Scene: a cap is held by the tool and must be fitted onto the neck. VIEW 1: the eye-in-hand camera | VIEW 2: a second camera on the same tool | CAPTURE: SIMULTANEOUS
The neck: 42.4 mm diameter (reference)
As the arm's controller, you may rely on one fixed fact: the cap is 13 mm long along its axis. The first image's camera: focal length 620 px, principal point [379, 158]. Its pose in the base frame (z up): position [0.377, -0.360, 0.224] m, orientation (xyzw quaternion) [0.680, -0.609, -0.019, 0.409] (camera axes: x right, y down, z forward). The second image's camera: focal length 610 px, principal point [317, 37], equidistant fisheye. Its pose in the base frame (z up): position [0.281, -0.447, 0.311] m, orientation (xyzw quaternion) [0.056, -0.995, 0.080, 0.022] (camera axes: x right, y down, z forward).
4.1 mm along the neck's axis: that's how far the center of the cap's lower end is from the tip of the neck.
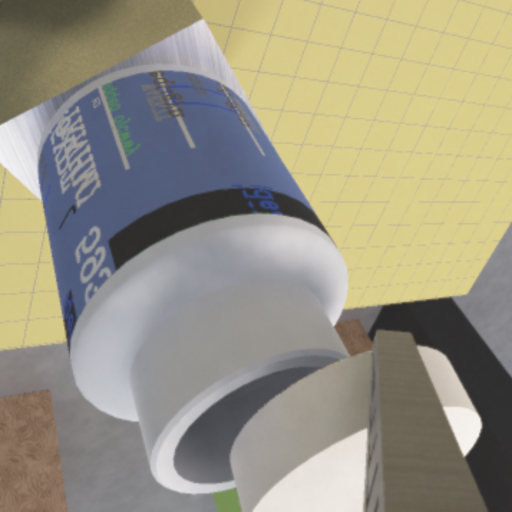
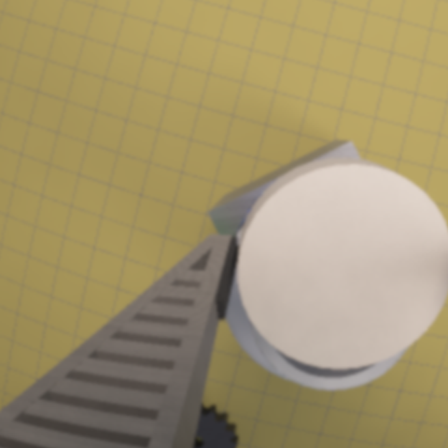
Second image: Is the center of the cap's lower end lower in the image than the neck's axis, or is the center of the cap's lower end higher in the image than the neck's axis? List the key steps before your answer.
Leading end at [339, 255], neck at [334, 315]
Gap along the axis ≈ 4.1 mm
Pushed straight on, it lands at [338, 252]
Its miss has a component of 63.0 px up in the image
Scale that way ≈ 3.85 px/mm
Offset = 63.0 / 3.85 = 16.4 mm
Final answer: Higher
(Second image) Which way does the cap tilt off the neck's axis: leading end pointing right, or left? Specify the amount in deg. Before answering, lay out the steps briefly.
Leading end at [339, 255]
10 mm back along its center line: [346, 267]
If it were straight, that would be at [343, 264]
The difference has a component of 2.8 px right
At about 4.5 px/mm, that's 2.8 / 4.5 = 0.6 mm
Its back end leans asin(0.6 / 10) = 3° that way, so its leading end points left
Final answer: Left, 3°
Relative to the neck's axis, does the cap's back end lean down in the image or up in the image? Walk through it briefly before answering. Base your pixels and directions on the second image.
Leading end at [339, 255]
10 mm back along its center line: [346, 267]
If it were straight, that would be at [343, 264]
The difference has a component of 3.4 px down in the image
At about 4.31 px/mm, that's 3.4 / 4.31 = 0.8 mm
Its back end leans asin(0.8 / 10) = 5° that way, so its leading end points up in the image
Final answer: Down
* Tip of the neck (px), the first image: [263, 427]
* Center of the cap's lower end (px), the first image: [346, 417]
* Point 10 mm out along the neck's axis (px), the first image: [282, 473]
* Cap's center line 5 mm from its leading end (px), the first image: [355, 440]
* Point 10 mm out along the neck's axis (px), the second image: [338, 327]
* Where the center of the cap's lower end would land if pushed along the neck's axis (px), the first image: [337, 400]
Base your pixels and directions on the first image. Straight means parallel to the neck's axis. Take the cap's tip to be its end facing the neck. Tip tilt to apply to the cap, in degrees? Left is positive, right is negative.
+5°
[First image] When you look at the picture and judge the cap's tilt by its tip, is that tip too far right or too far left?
The tip is too far right.
